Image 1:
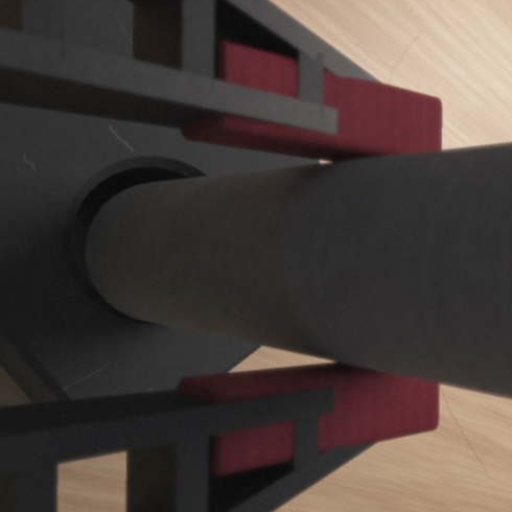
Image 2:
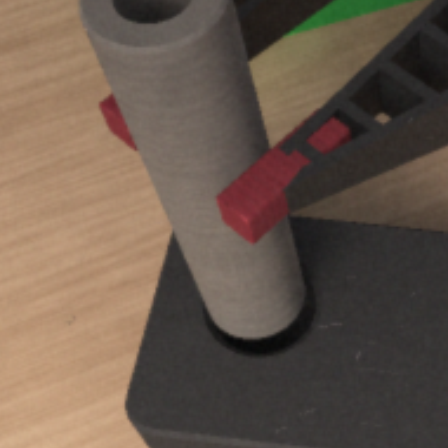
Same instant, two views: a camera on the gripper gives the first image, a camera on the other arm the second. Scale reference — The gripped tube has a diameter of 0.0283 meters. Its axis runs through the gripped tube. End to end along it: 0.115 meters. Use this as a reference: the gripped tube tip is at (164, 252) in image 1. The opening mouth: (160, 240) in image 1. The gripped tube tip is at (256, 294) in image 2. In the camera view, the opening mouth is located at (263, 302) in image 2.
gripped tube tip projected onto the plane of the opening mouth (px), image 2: (257, 297)
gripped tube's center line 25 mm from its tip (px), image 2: (240, 248)
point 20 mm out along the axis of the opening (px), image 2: (253, 268)

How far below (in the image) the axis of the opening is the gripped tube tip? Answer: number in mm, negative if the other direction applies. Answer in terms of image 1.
+2

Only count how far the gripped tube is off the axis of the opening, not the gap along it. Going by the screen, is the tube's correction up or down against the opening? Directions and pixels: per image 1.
The correction is up on the screen.

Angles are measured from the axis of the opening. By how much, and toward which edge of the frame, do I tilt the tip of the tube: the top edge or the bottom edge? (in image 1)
2.0° toward the bottom edge

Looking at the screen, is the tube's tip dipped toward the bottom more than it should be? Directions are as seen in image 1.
No
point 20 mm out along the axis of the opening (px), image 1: (204, 237)
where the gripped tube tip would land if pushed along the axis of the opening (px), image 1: (160, 252)
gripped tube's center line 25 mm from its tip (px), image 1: (221, 255)

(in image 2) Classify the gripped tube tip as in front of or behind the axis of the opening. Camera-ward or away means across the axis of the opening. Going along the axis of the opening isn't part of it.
behind

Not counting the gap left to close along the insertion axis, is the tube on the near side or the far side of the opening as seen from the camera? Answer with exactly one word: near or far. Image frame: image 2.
far
